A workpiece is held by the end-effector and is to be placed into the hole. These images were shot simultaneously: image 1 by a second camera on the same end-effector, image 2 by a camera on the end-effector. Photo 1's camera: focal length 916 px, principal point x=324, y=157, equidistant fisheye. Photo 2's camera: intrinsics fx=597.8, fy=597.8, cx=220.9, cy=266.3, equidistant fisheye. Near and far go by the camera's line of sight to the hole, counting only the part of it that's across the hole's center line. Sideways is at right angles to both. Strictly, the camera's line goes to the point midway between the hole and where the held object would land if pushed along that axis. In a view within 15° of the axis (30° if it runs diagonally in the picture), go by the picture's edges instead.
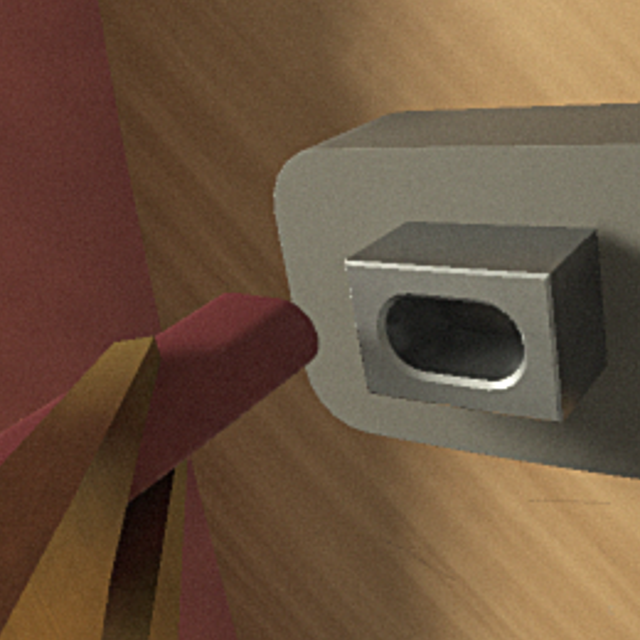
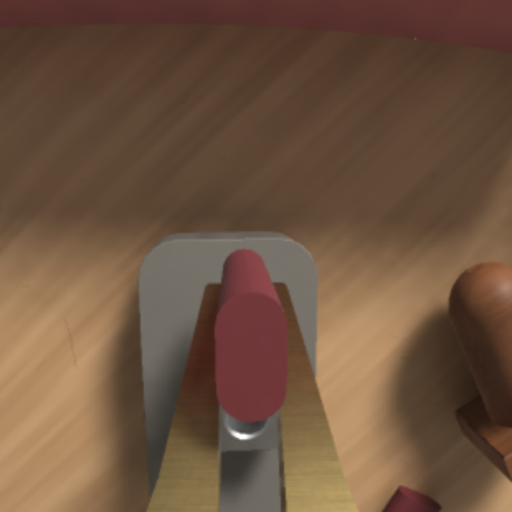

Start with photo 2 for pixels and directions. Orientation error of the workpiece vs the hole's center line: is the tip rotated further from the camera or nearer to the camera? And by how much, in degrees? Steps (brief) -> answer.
If it were straight, the workpiece would be seen about 11° from end-on
It's seen about 10° from end-on
Its rear end leans 11 - 10 = 1° nearer to the camera, so its tip points further from the camera
=> further, 1°
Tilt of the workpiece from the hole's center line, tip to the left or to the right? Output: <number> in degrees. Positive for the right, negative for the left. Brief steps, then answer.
Tip at x=244, y=289
50 mm back along its center line: x=251, y=355
If it were straight, that would be at x=271, y=358
The difference has a component of 19.2 px to the left
At about 7.84 px/mm, that's 19.2 / 7.84 = 2.4 mm
Its rear end leans asin(2.4 / 50) = 3° that way, so its tip points to the right
=> 3
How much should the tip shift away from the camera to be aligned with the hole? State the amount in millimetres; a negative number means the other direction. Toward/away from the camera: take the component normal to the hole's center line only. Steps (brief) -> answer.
Photo 2: tip at x=244, y=289, hole at x=247, y=400
Photo 1: tip at x=264, y=327, hole at x=448, y=341
Let g be the gap along the axis, d the offset away from photo 2's camera, and s the offset to the right in photo 2
s ≈ 5.6 mm
In photo 2 it looks -22.8 mm out along the axis: 0.36 g + 0.93 d - 0.05 s = -22.8
In photo 1 it looks 16.1 mm out along the axis: 0.64 g - 0.68 d - 0.34 s = 16.1
Solving: g = 1.7 mm, d = -24.9 mm
=> 24.9
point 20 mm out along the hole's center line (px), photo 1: x=343, y=431
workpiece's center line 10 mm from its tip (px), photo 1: x=210, y=365
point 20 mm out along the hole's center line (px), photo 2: x=254, y=437
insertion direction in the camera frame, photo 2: [-0.03, -0.14, 0.99]
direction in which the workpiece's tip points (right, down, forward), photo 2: [0.02, -0.13, 0.99]
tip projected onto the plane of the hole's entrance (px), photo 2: x=243, y=287
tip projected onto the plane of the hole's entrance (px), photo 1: x=272, y=322
